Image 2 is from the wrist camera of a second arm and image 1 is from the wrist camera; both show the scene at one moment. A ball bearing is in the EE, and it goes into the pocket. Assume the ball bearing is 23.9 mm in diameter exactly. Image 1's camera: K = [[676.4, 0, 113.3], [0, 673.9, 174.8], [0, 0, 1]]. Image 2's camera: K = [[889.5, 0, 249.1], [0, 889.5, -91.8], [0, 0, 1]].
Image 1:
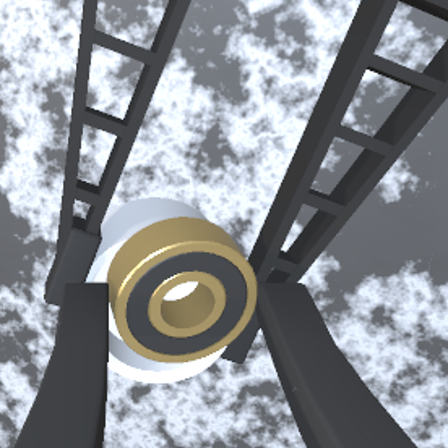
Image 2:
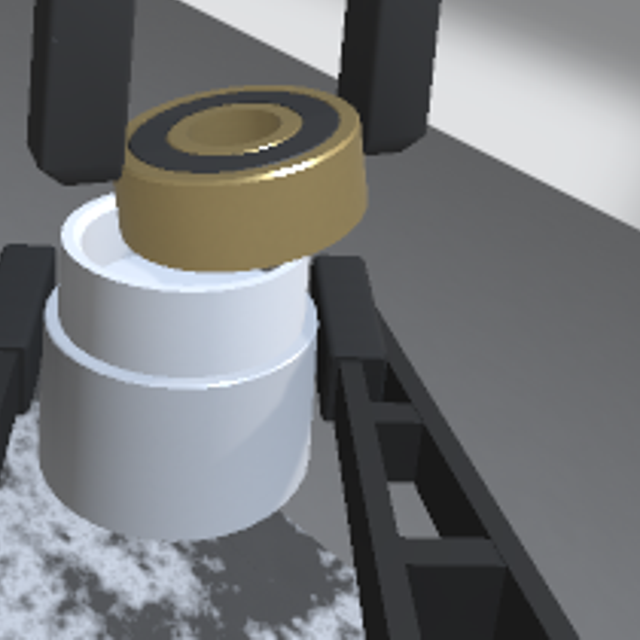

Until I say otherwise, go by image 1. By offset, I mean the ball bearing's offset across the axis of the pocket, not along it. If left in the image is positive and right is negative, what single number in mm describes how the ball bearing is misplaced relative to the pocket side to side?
-3.8 mm
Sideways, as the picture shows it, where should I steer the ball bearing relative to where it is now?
Further left
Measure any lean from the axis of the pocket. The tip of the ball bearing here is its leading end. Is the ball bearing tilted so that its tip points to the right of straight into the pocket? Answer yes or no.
no
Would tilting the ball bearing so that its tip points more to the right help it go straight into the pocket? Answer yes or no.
yes
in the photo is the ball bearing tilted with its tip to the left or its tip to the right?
left
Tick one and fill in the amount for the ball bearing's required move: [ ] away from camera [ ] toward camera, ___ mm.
Away from camera, 18.0 mm
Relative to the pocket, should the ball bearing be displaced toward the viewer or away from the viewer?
Away from the viewer
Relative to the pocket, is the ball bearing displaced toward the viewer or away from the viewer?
Toward the viewer
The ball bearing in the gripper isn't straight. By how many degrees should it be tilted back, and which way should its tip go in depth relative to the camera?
2°, tip away from the camera
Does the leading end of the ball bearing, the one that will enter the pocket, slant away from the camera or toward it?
toward
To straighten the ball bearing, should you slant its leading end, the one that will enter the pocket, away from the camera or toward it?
away
